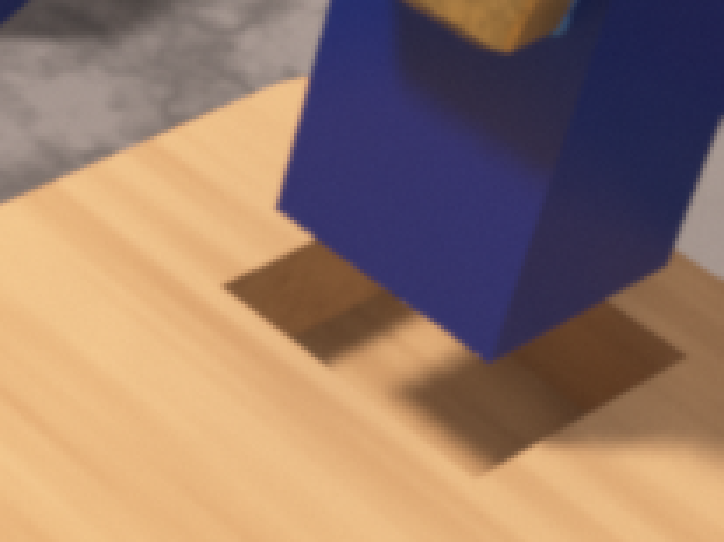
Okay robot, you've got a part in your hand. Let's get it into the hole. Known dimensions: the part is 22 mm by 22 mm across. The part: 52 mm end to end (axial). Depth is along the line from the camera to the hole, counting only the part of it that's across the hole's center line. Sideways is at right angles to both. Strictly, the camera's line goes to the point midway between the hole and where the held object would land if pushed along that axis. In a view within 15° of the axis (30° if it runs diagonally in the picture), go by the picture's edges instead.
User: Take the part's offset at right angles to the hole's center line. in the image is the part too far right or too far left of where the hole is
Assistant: too far left
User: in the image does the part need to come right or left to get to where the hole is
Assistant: right
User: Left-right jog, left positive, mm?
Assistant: -0.7 mm
